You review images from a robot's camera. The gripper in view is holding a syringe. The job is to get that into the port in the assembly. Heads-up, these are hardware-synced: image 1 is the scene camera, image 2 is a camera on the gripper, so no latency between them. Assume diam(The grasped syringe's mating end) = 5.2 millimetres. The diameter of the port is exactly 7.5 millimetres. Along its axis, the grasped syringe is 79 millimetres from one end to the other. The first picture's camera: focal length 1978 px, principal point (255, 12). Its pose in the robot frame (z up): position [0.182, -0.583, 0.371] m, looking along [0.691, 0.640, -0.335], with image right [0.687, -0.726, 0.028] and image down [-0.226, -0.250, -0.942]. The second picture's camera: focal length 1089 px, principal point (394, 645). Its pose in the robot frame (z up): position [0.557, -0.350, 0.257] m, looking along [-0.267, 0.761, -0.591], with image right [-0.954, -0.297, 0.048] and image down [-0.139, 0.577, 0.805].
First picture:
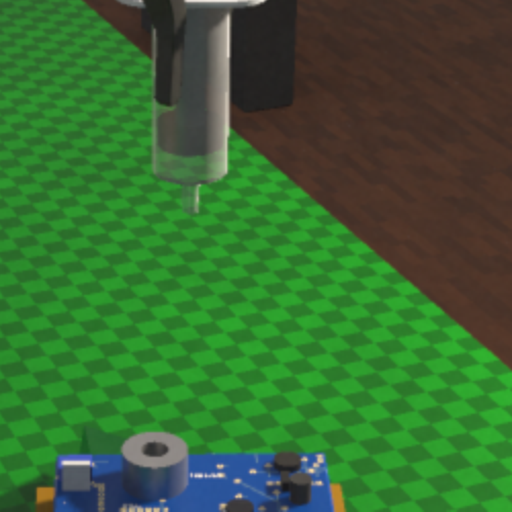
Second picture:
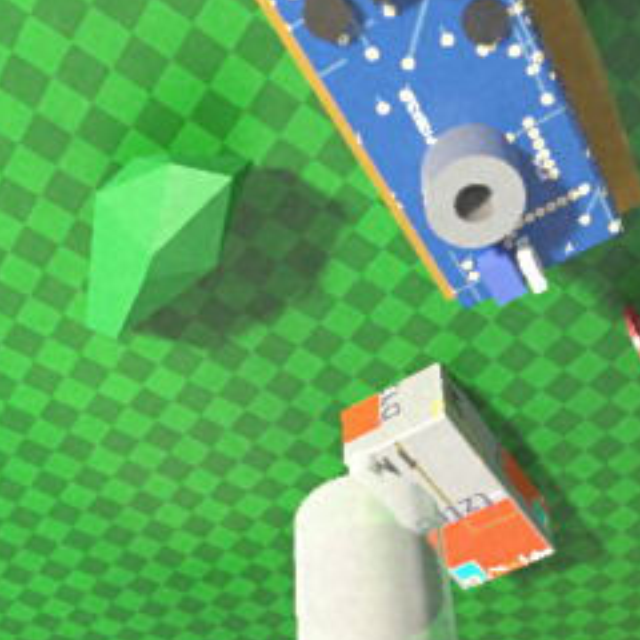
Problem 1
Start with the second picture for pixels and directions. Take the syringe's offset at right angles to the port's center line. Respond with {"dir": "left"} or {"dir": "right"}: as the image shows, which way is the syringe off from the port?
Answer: {"dir": "left"}
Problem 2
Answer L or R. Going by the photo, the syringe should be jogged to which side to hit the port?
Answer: R
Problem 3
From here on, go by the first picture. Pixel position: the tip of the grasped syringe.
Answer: (189, 210)
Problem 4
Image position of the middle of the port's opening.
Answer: (154, 449)
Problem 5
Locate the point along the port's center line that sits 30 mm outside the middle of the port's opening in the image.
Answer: (156, 350)
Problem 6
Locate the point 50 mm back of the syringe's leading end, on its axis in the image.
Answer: (190, 36)
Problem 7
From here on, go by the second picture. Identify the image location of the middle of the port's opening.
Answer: (475, 203)
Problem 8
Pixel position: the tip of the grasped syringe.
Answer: (363, 461)
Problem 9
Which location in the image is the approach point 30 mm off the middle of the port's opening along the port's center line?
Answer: (492, 309)
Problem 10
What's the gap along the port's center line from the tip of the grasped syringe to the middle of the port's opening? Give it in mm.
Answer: 61.2 mm
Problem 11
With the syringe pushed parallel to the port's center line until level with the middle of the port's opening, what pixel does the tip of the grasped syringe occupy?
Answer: (352, 216)
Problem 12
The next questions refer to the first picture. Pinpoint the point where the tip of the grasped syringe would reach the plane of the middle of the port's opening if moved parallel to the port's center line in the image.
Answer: (186, 410)
